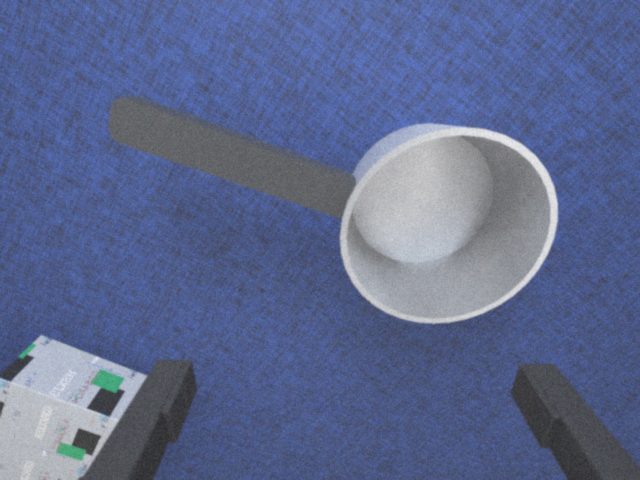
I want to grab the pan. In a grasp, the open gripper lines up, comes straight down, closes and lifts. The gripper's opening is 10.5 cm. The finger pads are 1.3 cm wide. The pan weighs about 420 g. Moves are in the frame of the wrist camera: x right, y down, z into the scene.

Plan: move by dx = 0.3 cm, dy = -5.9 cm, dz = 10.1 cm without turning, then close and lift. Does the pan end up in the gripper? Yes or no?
Yes
